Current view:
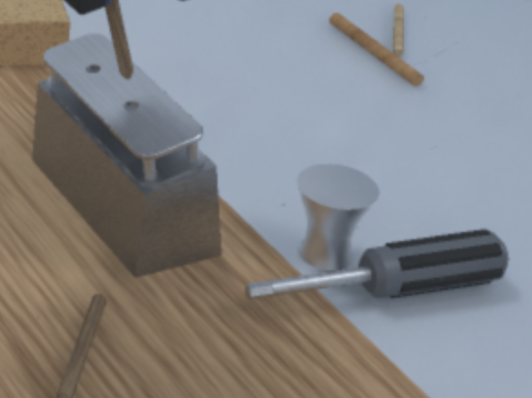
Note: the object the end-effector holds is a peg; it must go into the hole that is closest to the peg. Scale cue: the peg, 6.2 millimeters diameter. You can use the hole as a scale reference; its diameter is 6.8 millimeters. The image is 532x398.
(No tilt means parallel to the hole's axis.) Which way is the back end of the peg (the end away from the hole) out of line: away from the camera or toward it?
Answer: Away from the camera

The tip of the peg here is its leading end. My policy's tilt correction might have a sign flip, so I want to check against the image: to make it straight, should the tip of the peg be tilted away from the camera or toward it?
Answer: The tip should be tilted away from the camera.

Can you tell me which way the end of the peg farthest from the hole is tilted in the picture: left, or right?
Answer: Left

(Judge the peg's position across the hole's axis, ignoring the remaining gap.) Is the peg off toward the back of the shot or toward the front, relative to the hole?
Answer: Toward the back

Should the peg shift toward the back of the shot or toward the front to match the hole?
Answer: Toward the front
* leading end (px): (128, 78)
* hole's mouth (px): (131, 105)
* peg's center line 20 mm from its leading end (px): (119, 39)
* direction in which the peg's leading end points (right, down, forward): [0.25, 0.84, 0.49]

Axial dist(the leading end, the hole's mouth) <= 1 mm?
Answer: no
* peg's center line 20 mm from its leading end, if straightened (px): (124, 39)
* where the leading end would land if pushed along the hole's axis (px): (130, 98)
